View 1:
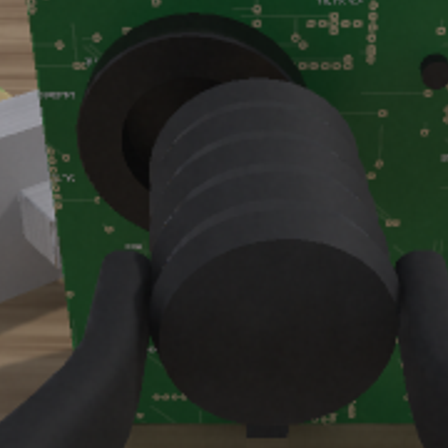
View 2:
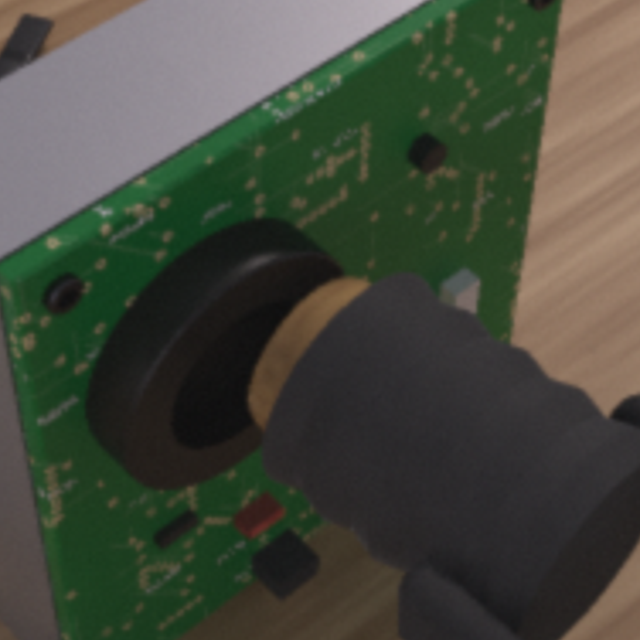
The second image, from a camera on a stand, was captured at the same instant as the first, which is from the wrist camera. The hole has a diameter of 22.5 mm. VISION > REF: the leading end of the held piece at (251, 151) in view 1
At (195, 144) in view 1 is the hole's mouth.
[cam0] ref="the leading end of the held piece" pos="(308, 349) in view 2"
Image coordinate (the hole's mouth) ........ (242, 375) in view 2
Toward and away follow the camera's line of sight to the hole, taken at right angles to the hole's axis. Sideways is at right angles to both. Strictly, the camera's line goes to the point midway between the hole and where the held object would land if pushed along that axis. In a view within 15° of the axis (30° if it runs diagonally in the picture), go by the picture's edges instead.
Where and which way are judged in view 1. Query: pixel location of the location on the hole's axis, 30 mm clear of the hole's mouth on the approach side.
(181, 258)
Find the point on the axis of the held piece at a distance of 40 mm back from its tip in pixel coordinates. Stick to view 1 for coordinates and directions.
(276, 317)
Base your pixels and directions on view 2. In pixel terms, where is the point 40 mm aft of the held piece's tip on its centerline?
(565, 539)
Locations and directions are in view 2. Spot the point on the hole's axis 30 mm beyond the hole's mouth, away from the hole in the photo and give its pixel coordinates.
(414, 531)
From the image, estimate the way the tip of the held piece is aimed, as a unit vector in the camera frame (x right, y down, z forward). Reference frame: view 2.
[-0.74, -0.53, 0.41]
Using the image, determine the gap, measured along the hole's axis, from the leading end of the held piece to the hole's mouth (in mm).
2.4 mm
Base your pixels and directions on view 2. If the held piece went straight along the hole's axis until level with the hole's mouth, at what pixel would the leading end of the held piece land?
(295, 338)
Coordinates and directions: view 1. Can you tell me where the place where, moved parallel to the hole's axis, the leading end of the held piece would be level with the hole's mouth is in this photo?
(251, 144)
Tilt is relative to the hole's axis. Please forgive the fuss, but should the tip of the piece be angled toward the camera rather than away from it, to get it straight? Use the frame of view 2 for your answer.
No
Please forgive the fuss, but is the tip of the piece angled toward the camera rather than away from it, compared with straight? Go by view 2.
Yes
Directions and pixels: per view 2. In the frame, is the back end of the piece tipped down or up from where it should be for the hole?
up
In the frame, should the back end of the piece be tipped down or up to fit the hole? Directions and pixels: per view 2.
down
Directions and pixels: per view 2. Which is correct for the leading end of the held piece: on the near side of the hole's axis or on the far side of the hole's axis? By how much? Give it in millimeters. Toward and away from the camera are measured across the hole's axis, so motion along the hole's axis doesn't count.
Far side, 3.8 mm
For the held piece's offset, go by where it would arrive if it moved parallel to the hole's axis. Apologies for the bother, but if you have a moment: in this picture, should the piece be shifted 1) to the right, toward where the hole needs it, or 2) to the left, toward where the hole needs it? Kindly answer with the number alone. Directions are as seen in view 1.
2
